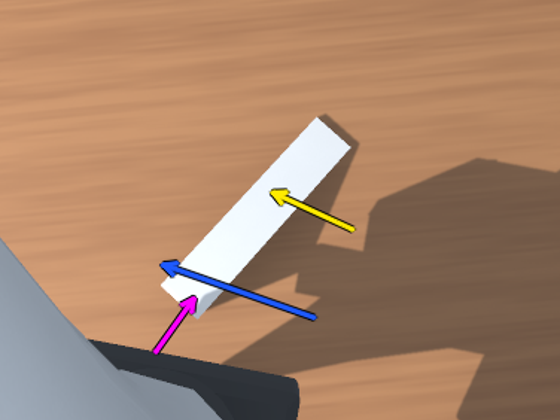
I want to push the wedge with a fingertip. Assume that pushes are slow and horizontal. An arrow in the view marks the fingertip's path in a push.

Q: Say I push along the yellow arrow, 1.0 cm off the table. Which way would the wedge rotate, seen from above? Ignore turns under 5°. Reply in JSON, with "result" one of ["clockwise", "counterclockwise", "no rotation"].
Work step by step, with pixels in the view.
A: The push goes from (352, 229) to (273, 192).
In the view, it goes mostly left.
The center of mass is at (239, 236).
The push's line passes above the center of mass.
Pushing left, above the center of mass, turns it counterclockwise.
Answer: {"result": "counterclockwise"}
